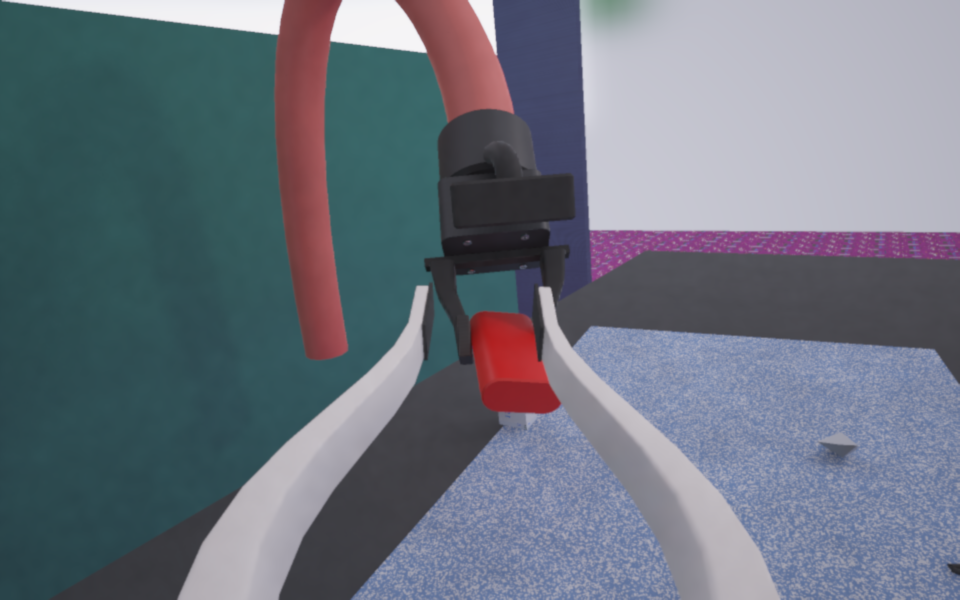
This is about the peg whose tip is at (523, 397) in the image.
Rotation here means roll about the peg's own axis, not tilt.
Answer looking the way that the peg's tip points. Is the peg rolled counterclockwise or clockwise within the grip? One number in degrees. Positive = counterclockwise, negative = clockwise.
+12
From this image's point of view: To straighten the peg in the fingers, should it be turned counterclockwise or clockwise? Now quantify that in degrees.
counterclockwise, 12°
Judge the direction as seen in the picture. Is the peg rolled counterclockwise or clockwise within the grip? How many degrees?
clockwise, 12°
